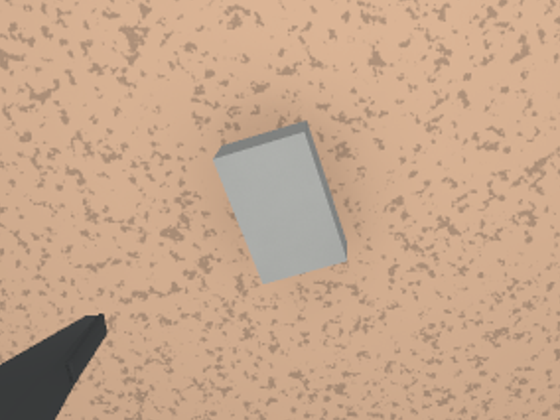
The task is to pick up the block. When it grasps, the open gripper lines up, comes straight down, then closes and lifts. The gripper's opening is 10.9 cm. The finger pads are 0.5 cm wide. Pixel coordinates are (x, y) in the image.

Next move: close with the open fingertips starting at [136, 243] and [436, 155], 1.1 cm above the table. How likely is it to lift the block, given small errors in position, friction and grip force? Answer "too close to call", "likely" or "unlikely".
likely
